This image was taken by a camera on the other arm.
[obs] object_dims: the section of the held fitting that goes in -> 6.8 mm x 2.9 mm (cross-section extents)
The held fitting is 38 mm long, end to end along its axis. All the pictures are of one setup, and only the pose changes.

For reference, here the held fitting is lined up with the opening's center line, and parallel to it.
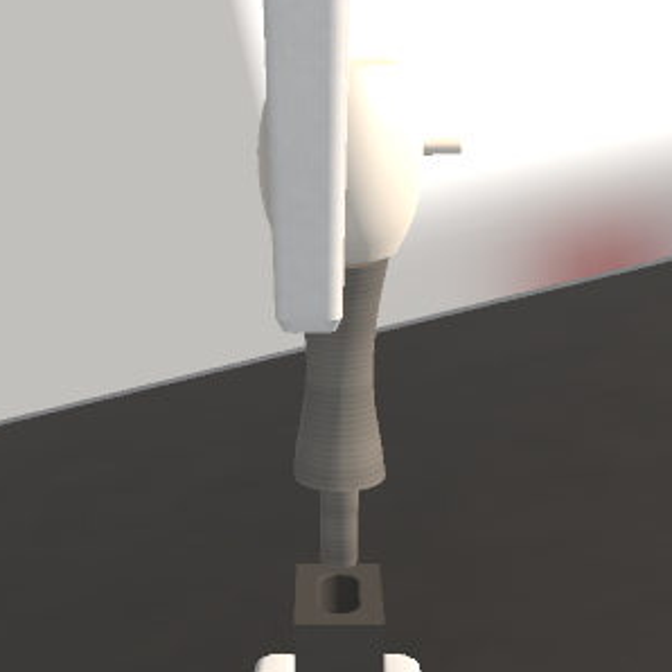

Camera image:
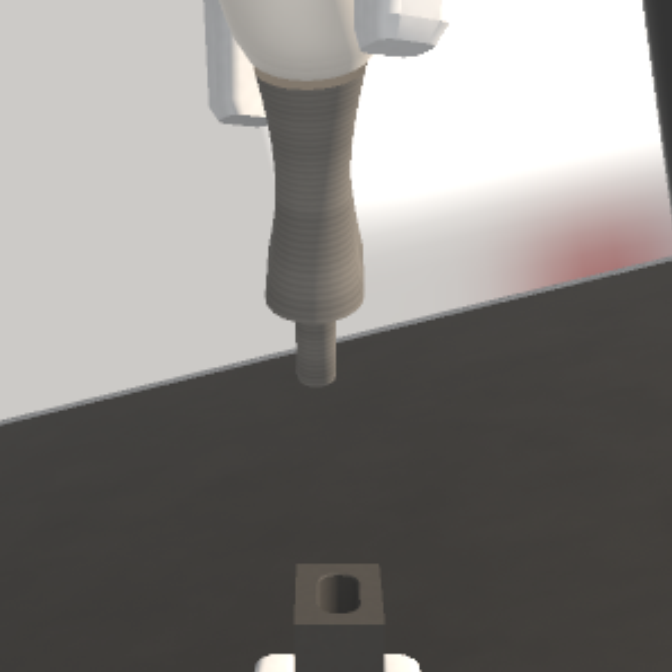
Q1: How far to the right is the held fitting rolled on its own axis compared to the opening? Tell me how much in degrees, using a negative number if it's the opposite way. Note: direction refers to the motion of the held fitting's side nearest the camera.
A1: -1
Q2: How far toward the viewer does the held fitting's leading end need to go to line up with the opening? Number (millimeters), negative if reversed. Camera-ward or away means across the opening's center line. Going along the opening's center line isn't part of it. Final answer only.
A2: -0.2

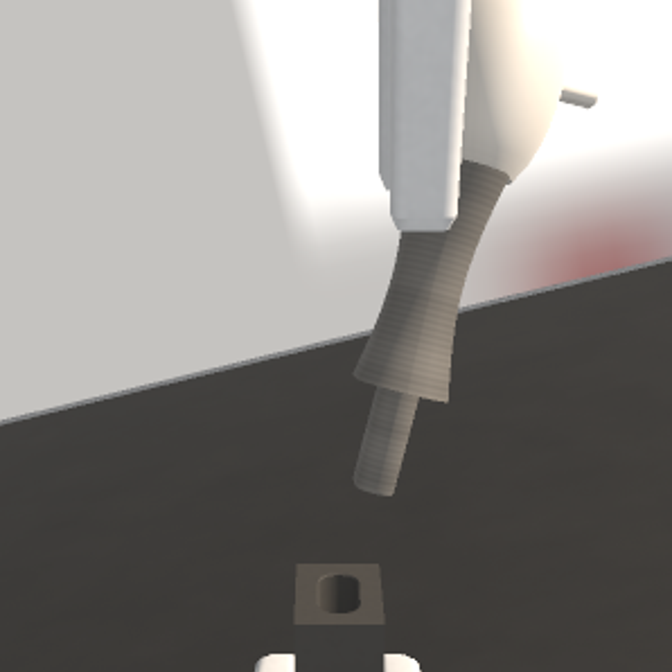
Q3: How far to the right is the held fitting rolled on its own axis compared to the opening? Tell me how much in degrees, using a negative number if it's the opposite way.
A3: 0
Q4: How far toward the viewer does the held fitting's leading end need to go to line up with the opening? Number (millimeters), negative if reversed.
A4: -2.0
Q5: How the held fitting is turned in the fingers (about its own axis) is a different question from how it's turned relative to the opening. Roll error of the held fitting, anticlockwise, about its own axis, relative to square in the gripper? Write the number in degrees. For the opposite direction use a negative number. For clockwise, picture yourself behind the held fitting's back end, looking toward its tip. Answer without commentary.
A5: -2

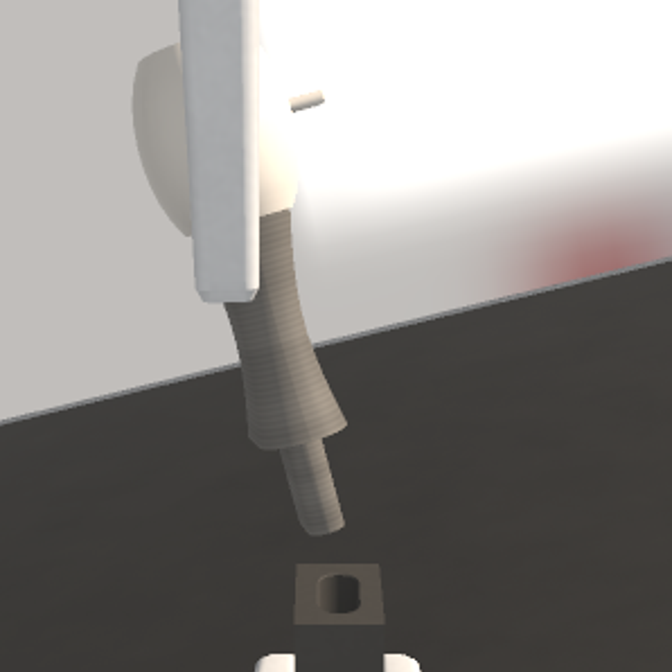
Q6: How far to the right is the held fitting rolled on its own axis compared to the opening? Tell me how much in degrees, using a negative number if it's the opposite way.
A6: 13
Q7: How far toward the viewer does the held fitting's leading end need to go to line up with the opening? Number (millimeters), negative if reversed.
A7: -0.2
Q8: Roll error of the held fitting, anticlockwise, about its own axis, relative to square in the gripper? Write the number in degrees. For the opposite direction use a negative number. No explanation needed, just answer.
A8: 8

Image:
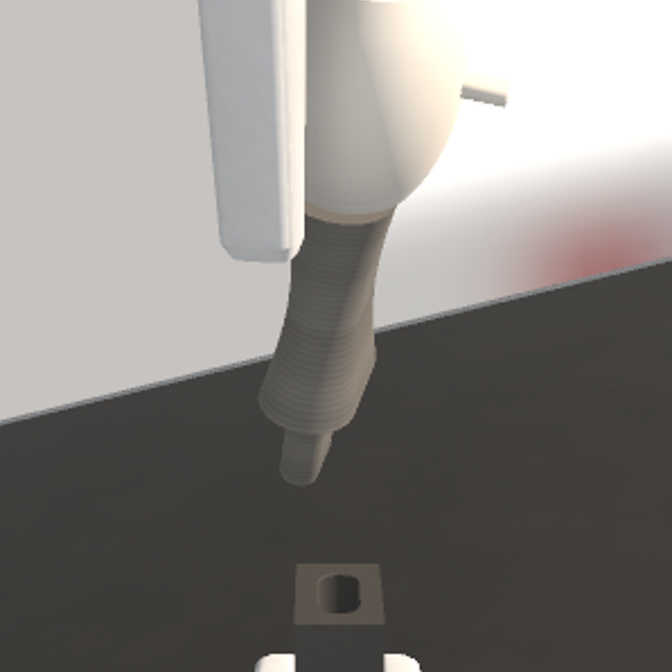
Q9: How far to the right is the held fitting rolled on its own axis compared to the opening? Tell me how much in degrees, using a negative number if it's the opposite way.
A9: -14
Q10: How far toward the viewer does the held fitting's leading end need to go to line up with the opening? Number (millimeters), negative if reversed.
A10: -1.9
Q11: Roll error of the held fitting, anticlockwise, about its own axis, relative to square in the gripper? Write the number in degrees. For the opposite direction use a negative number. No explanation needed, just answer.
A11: 3

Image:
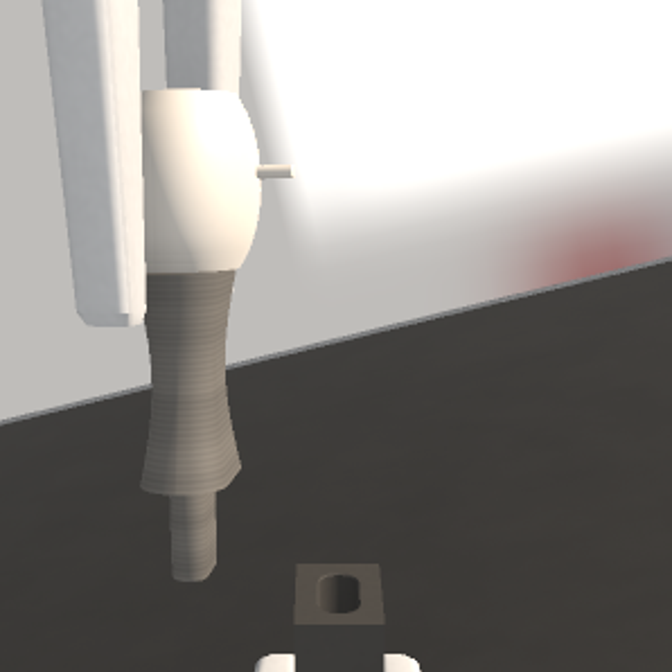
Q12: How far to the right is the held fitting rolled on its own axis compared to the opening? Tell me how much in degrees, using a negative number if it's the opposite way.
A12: -6
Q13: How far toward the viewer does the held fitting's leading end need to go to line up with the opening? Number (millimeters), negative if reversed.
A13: 1.3
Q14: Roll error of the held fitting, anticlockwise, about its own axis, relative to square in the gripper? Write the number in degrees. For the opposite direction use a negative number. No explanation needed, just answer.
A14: 11

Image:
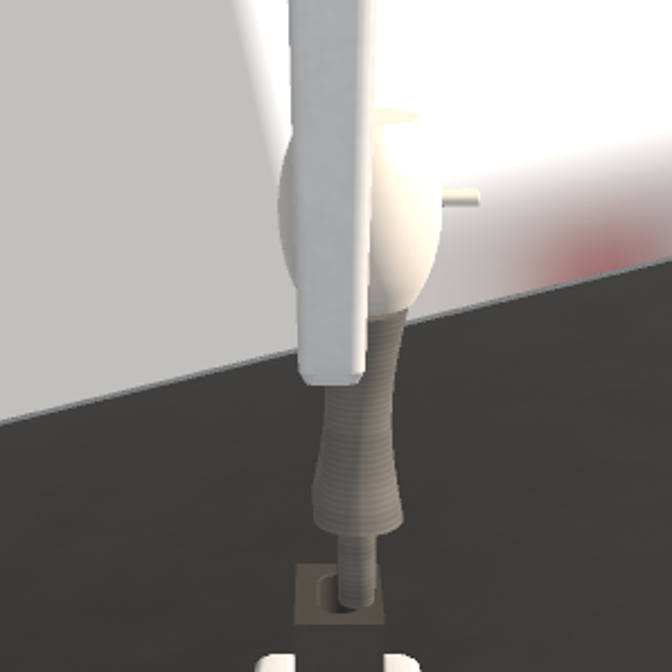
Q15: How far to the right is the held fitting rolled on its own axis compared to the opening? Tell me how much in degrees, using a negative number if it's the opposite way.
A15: 1
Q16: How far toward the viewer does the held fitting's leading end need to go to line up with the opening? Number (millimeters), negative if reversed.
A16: 0.2
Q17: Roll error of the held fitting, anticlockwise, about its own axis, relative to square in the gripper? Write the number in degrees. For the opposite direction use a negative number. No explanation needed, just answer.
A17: 0

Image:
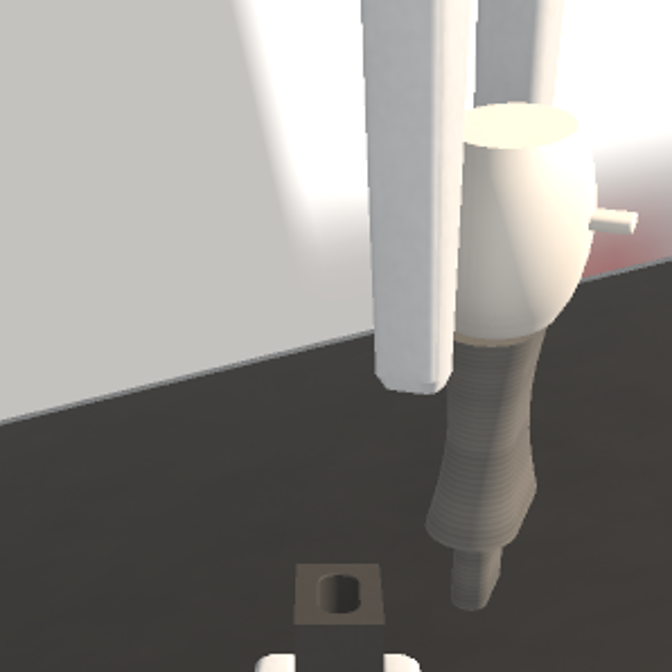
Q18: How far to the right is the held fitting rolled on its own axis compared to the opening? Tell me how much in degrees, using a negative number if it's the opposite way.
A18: -21
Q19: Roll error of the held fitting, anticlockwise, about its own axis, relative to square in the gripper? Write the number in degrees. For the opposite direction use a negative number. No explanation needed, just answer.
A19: 5
